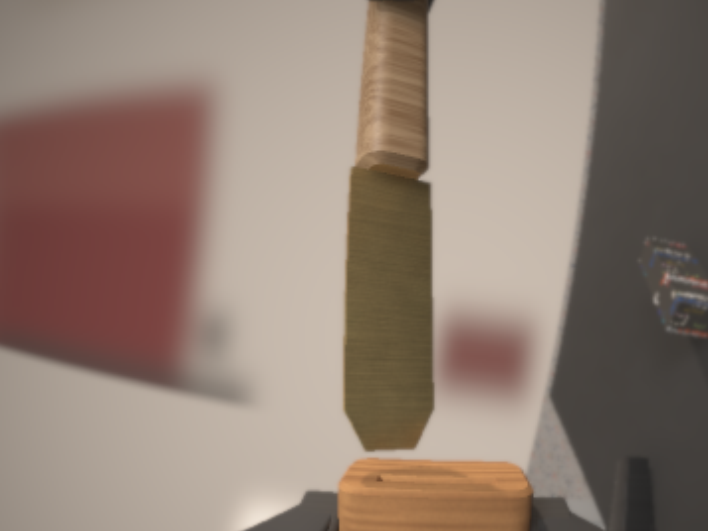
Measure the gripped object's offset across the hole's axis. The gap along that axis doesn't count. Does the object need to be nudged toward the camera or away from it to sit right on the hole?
Toward it
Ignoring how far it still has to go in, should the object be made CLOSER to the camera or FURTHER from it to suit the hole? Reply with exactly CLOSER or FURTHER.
CLOSER
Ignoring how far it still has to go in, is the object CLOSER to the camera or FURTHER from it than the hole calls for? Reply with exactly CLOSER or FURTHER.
FURTHER
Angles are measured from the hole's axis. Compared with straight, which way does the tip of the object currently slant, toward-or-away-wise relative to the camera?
Toward the camera
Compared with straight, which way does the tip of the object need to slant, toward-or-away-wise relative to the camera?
Away from the camera
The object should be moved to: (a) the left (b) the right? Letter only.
b
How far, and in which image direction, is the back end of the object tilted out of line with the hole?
2° to the left
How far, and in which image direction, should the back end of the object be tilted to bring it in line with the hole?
2° to the right
